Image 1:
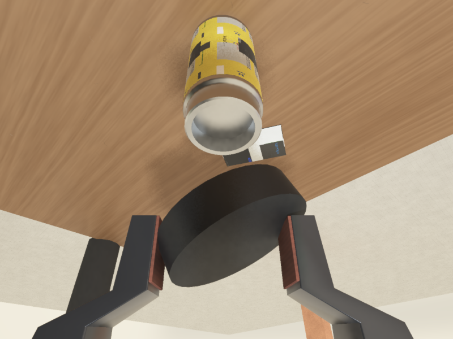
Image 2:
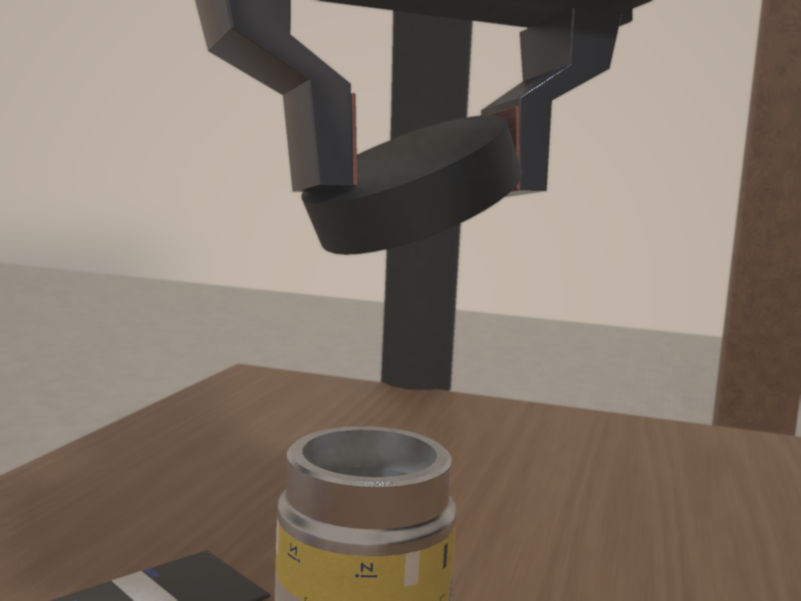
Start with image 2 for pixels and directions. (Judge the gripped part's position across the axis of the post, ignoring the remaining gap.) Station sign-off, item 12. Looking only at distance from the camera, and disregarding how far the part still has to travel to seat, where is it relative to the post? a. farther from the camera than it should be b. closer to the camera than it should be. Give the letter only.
b
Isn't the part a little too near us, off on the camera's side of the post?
Yes
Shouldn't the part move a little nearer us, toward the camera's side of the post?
No
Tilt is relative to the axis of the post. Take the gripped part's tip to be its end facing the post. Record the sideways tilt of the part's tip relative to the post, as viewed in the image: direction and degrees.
Right, 22.9°
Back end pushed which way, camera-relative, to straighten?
Away from the camera.
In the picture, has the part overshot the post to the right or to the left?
It has overshot to the right.
